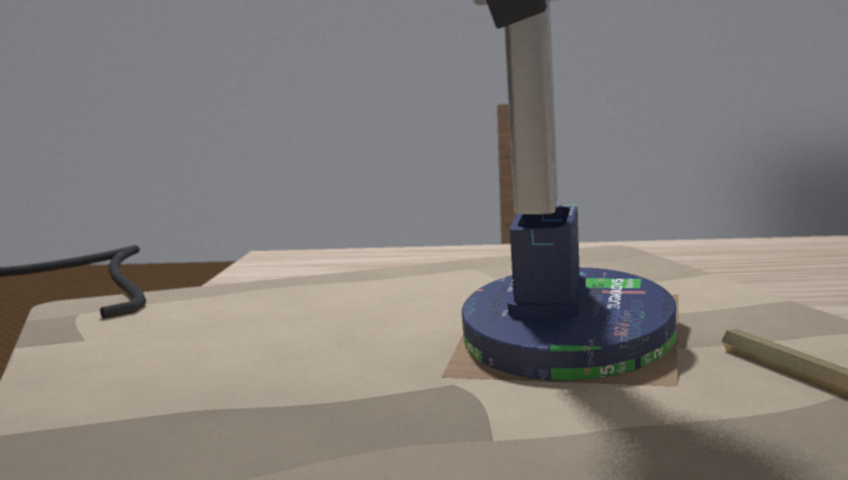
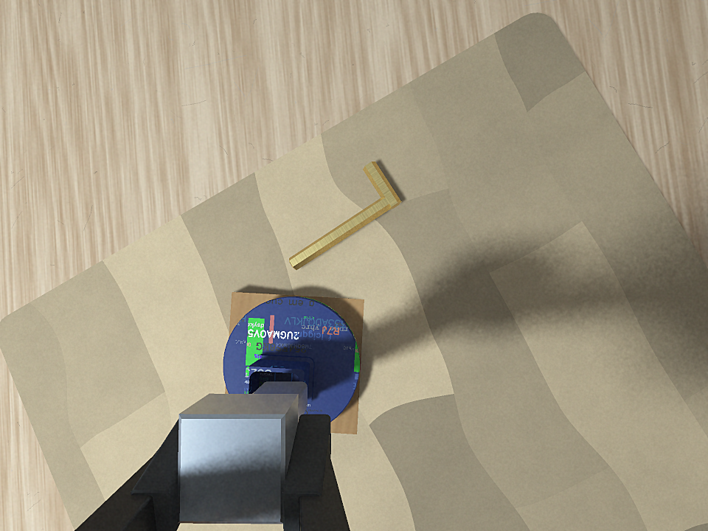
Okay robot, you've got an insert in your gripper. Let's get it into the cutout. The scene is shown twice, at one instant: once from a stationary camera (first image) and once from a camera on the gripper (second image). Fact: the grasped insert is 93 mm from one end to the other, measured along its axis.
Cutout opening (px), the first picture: (544, 216)
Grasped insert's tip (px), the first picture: (536, 204)
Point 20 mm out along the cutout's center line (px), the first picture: (541, 157)
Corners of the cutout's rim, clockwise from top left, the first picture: (525, 206), (571, 206), (564, 228), (515, 228)
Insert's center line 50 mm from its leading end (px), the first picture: (529, 46)
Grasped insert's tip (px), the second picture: (284, 396)
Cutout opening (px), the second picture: (273, 389)
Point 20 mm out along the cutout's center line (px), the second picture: (265, 398)
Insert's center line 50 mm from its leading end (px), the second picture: (262, 426)
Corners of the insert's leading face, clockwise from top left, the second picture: (262, 381), (307, 381), (307, 410), (261, 410)
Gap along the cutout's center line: 6 mm
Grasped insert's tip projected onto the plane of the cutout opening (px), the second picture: (286, 393)
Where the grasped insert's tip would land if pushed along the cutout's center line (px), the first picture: (537, 222)
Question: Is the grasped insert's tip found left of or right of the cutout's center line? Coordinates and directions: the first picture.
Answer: Left
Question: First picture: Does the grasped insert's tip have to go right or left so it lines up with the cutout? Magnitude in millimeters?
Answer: Right, 2 mm
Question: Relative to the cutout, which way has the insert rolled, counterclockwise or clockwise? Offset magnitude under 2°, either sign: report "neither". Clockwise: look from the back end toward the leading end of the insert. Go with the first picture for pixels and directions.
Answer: Counterclockwise
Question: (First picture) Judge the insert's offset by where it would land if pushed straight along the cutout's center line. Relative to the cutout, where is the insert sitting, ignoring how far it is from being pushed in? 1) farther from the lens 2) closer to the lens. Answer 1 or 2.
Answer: 2
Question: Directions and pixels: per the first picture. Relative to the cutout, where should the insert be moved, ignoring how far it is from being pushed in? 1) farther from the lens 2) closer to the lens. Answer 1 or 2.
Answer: 1
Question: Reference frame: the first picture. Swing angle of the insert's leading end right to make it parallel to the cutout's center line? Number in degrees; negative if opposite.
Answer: 0
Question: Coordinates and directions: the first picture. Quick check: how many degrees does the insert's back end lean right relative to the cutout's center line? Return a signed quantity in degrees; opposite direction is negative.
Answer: 0
